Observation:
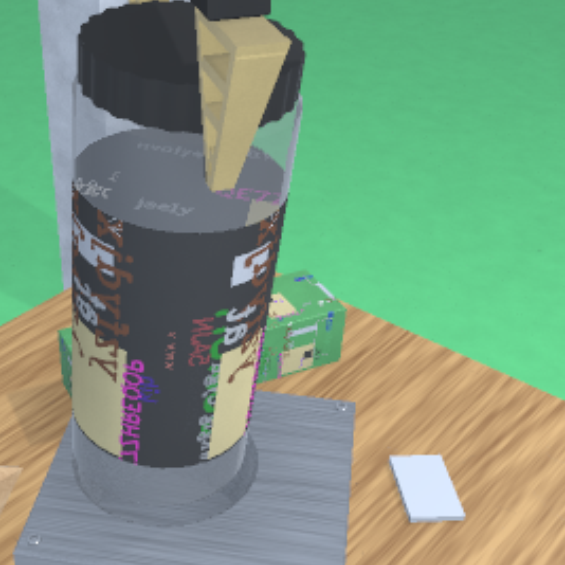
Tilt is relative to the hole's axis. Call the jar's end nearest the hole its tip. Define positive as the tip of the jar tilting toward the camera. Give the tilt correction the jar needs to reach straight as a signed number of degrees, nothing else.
2.1
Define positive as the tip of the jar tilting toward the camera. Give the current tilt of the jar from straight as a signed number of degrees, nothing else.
-2.1
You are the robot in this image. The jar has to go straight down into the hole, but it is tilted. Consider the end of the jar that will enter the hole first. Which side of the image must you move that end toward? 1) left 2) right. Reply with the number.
2
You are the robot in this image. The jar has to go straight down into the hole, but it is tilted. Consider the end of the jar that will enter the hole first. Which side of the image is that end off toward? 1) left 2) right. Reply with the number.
1
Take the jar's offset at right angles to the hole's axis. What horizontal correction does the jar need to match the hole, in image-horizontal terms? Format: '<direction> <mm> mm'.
right 3 mm
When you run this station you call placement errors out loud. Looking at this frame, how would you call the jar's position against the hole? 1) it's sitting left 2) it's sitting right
1
